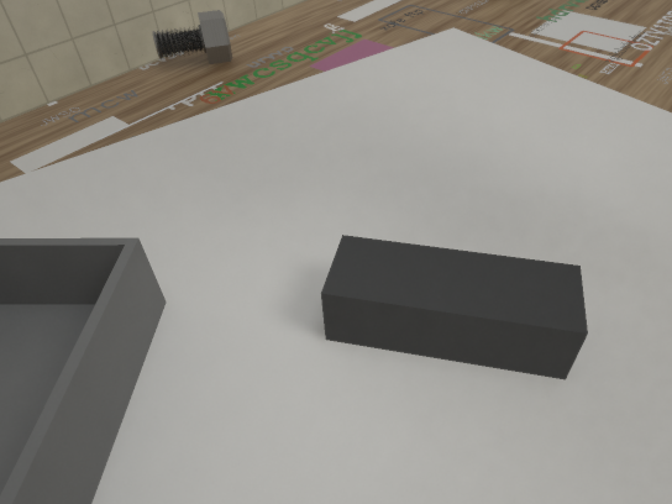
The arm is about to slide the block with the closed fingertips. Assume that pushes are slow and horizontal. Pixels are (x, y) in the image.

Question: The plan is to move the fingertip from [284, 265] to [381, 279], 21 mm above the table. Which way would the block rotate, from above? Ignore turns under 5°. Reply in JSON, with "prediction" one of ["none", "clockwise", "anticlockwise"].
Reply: {"prediction": "none"}
